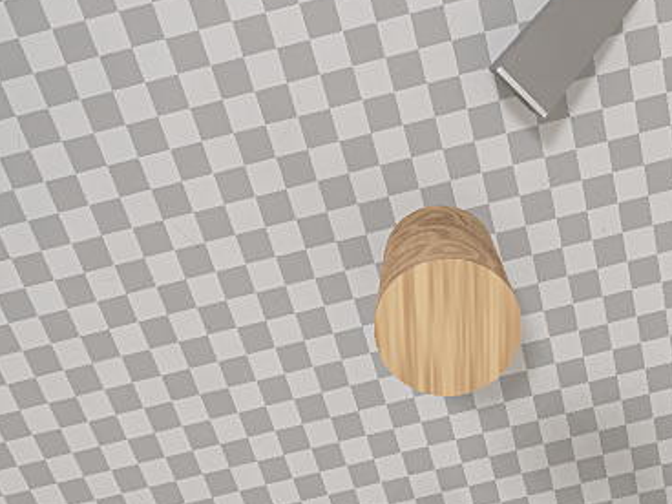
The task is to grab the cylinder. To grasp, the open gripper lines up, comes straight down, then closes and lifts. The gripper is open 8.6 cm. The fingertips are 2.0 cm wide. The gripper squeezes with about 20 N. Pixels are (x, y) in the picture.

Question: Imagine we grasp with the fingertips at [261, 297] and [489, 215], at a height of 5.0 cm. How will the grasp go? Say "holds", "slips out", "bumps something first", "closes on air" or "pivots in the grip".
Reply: slips out
